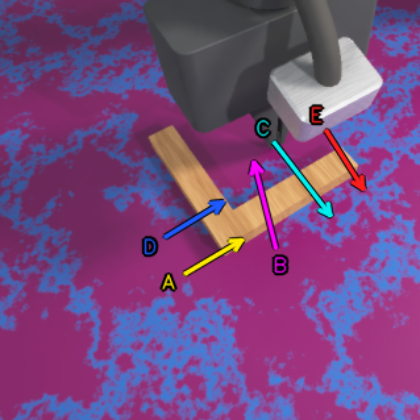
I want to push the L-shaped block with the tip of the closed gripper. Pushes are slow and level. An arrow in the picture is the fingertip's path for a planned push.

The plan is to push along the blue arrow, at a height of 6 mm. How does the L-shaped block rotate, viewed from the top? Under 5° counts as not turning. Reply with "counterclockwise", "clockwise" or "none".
none
